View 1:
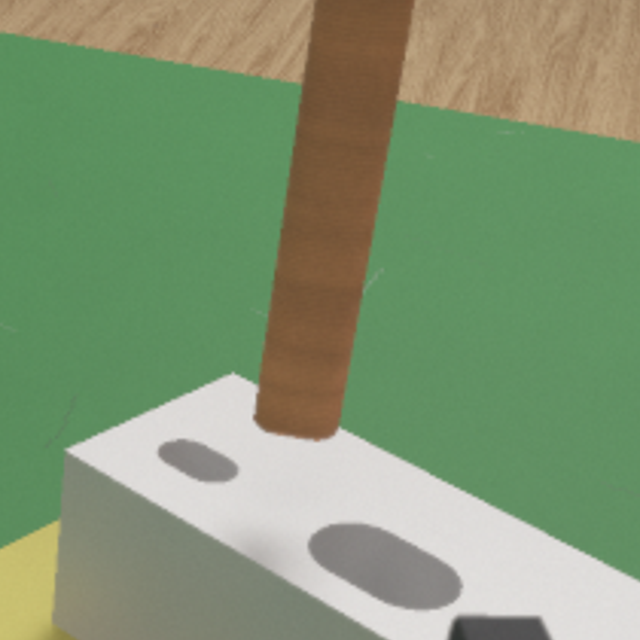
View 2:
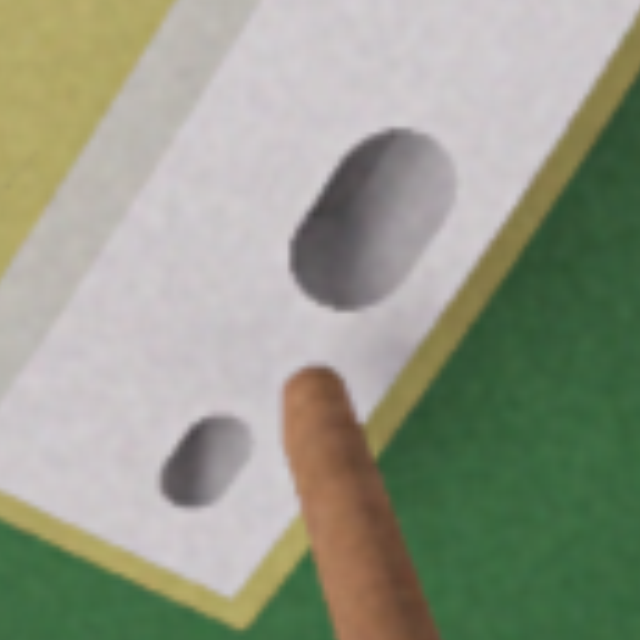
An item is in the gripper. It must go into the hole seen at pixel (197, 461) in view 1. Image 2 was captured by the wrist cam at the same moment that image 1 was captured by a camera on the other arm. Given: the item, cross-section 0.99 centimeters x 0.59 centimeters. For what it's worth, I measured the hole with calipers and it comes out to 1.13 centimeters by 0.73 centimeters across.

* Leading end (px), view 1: [294, 427]
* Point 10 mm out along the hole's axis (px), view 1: [206, 391]
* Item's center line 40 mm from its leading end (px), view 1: [348, 96]
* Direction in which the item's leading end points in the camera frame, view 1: [-0.07, 0.82, 0.57]
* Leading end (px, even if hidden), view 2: [312, 410]
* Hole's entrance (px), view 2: [206, 462]
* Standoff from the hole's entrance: 12 mm
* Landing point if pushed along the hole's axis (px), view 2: [292, 352]
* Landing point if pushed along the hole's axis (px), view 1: [281, 511]
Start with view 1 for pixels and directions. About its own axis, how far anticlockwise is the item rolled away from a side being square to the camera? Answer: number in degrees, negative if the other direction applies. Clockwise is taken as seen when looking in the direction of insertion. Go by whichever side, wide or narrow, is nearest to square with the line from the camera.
-1
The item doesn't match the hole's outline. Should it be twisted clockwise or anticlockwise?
clockwise
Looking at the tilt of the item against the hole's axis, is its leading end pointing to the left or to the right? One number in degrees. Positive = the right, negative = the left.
0
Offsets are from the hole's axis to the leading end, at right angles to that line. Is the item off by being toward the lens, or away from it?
Toward the lens, 9 mm.
